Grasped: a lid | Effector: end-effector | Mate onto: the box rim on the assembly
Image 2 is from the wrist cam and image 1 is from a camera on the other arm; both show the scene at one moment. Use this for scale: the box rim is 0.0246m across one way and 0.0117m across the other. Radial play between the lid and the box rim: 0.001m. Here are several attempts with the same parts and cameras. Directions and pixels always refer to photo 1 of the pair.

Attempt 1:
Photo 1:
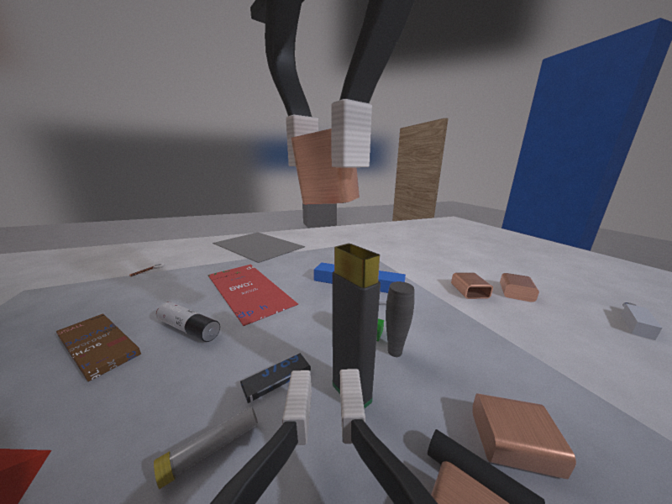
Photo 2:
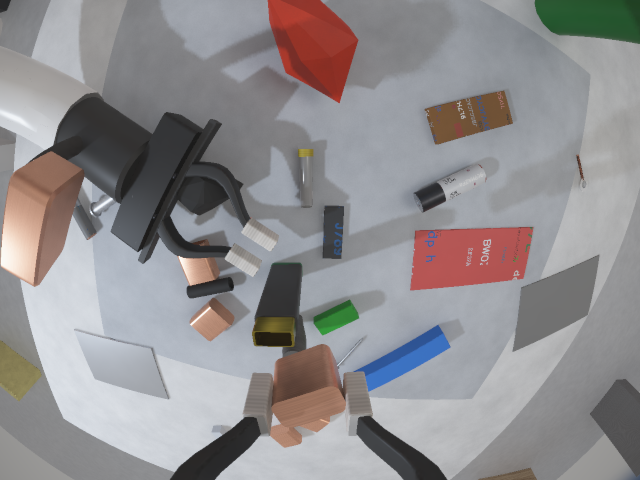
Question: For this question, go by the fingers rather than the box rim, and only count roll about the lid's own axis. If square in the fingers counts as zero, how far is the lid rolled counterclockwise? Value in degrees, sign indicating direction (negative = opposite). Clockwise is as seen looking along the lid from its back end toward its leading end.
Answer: 21

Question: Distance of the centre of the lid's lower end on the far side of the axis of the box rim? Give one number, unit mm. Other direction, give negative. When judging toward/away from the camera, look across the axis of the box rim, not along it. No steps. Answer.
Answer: 13.9

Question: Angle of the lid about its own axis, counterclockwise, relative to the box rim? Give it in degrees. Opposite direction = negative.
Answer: 20

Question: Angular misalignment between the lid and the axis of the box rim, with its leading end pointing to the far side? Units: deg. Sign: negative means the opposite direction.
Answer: 1

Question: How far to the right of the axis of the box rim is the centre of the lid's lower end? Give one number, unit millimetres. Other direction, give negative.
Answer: -13.9
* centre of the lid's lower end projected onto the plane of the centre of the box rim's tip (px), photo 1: [330, 242]

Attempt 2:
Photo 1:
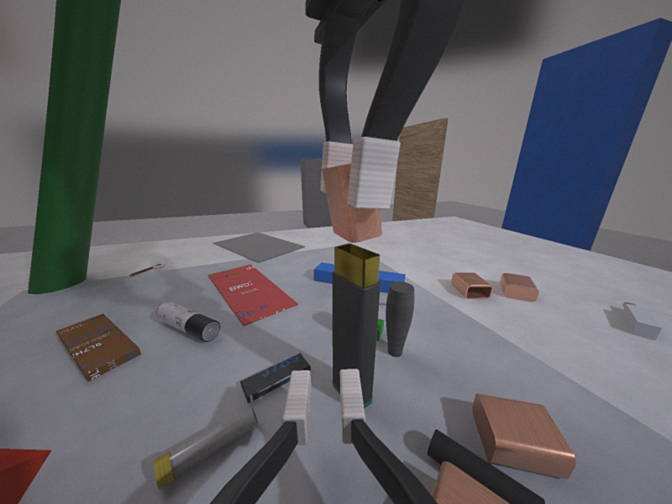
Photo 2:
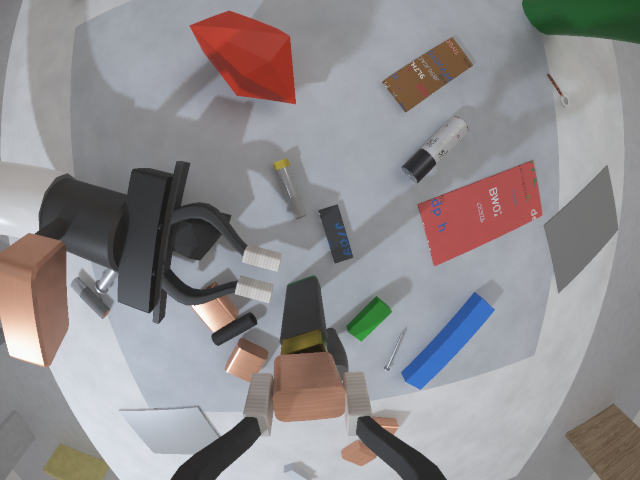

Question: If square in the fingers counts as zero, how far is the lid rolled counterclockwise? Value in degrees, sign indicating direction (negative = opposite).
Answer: 1

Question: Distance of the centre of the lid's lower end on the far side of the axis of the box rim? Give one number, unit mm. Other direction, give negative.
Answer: -0.3

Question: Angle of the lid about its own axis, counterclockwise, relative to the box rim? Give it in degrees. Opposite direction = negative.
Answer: -19

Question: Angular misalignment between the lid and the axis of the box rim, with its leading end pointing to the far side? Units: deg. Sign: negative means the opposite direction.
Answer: 0

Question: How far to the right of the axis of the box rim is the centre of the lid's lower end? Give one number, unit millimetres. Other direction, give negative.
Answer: -0.3
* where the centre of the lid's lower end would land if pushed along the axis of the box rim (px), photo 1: [355, 250]

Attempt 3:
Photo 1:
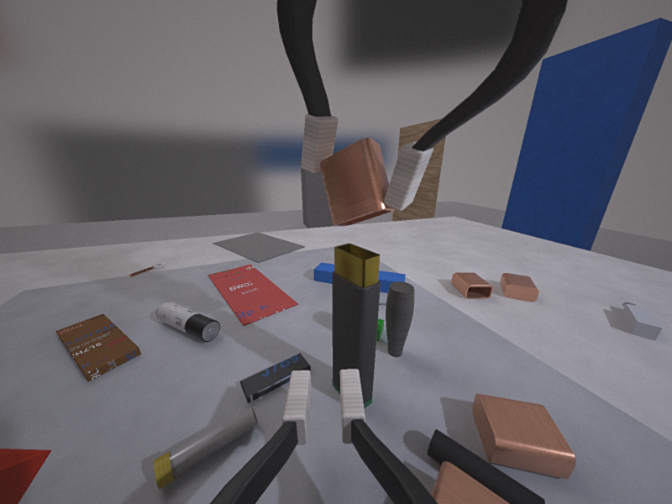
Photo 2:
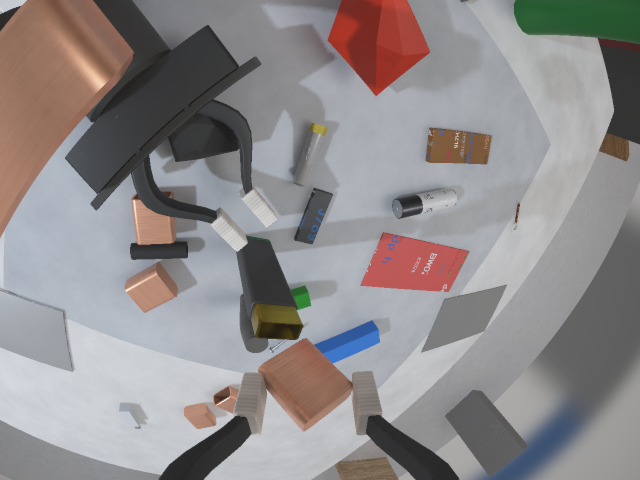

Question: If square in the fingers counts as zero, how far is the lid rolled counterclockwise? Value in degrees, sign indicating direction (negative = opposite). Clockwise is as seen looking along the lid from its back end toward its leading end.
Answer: -9

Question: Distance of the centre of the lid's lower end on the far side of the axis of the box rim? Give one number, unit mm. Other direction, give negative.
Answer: 1.5

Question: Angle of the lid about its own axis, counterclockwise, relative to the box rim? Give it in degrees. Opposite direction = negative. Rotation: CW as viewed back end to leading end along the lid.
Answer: 20

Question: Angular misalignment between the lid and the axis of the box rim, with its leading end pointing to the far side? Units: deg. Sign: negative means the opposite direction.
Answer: -21

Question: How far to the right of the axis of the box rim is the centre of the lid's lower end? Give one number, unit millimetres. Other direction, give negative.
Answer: 3.3
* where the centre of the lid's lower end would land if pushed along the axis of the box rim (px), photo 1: [362, 249]

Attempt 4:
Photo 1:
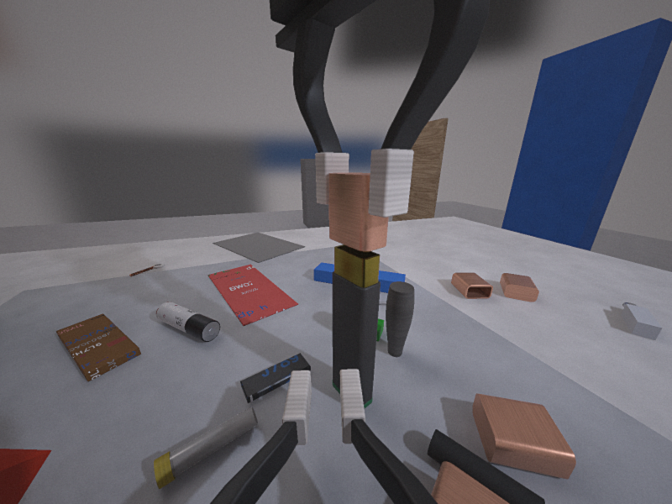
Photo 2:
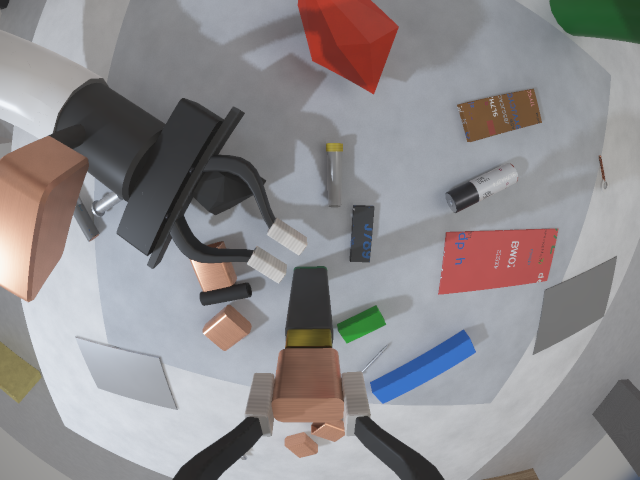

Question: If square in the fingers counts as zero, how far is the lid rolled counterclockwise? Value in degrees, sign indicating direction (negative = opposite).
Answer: 0

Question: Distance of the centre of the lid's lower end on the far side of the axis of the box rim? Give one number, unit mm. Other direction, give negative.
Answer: 0.0

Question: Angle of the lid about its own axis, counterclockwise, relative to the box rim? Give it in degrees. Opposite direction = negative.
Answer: 0

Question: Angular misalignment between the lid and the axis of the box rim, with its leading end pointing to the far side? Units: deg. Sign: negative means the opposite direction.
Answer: 0

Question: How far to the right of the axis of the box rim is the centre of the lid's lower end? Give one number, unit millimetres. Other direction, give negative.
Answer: 0.0
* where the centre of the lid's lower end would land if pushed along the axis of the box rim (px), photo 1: [356, 250]

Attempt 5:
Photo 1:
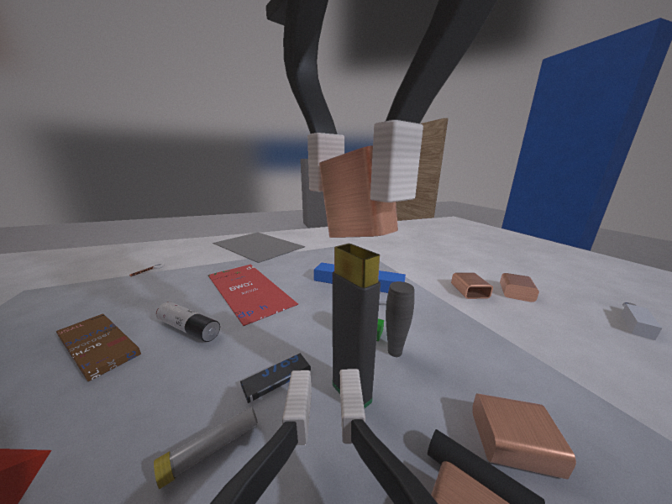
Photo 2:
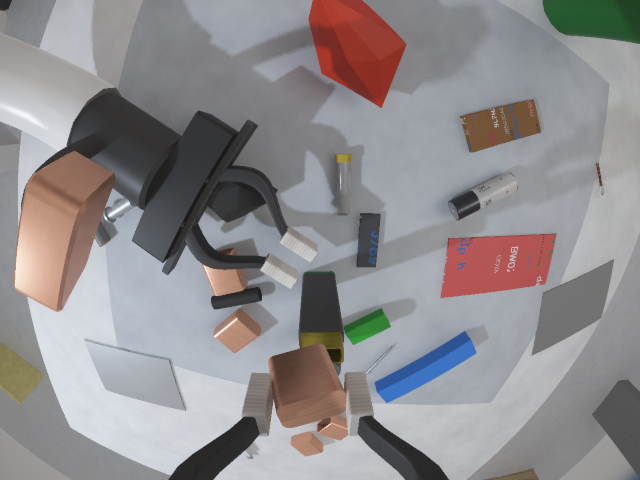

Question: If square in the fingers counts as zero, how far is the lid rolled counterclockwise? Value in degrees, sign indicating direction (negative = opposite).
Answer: 10

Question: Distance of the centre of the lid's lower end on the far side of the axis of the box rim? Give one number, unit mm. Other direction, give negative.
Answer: -14.1

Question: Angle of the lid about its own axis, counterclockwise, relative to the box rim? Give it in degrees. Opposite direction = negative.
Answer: 10

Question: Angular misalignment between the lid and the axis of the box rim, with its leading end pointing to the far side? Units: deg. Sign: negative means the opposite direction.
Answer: -10

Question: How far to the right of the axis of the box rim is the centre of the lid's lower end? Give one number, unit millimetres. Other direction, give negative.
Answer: 2.6
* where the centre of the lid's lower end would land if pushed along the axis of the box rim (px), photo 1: [361, 261]
